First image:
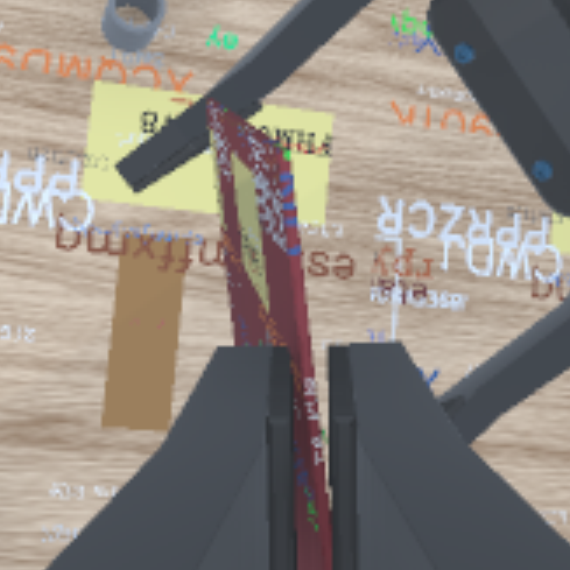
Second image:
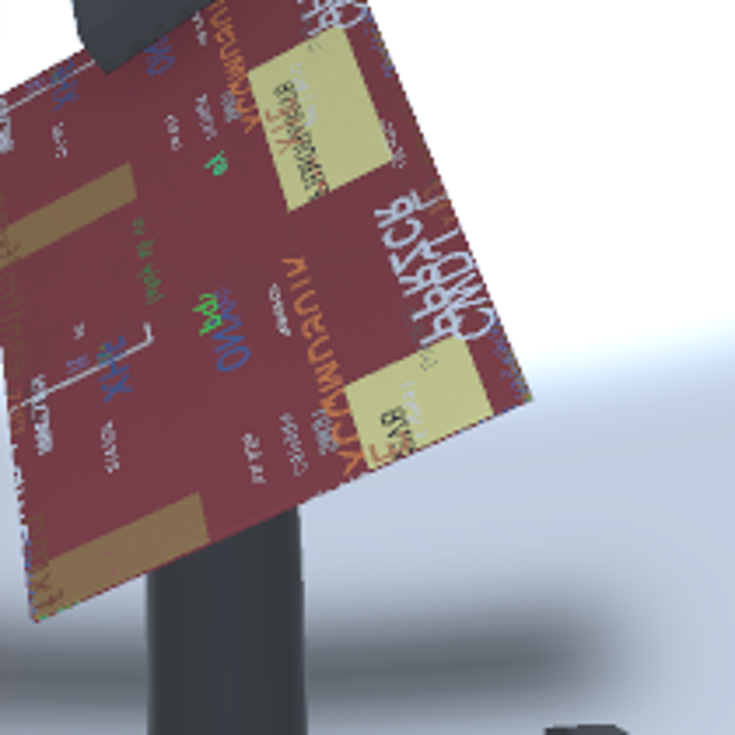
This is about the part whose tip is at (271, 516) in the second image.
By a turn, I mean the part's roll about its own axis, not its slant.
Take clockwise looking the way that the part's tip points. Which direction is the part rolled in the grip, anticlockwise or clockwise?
anticlockwise

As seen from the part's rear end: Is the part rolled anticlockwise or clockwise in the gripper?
anticlockwise

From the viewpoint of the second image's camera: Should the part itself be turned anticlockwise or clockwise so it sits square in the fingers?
anticlockwise
